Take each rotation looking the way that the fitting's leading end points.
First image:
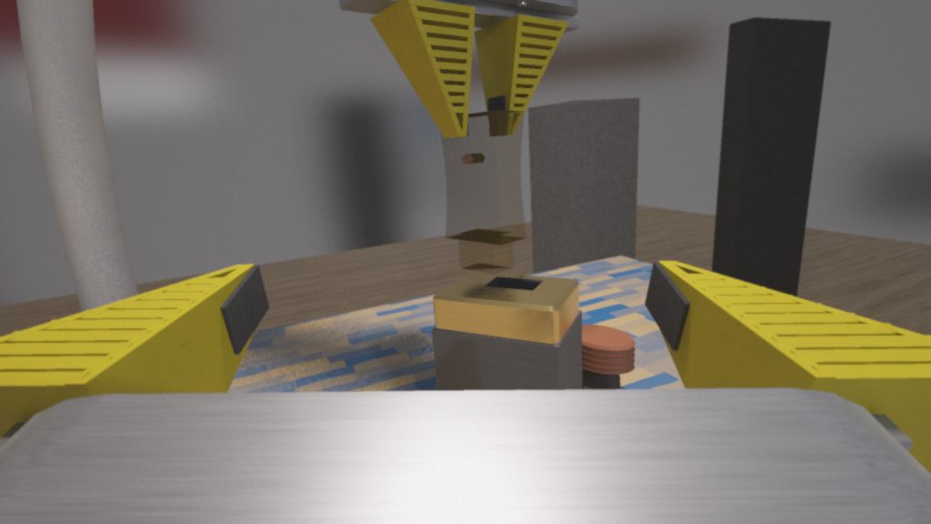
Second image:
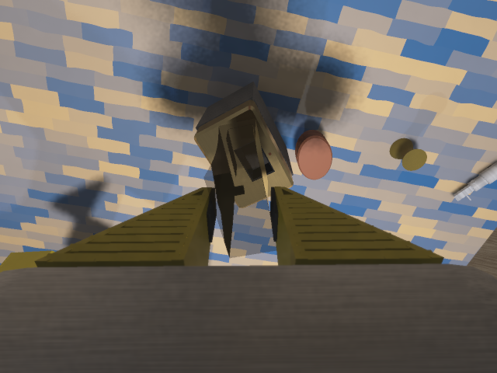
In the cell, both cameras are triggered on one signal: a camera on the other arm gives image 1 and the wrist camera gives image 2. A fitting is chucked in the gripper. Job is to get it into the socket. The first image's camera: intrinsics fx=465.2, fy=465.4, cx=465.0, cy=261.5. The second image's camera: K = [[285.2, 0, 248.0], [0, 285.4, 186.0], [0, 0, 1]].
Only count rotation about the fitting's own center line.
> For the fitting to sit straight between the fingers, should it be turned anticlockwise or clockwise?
clockwise
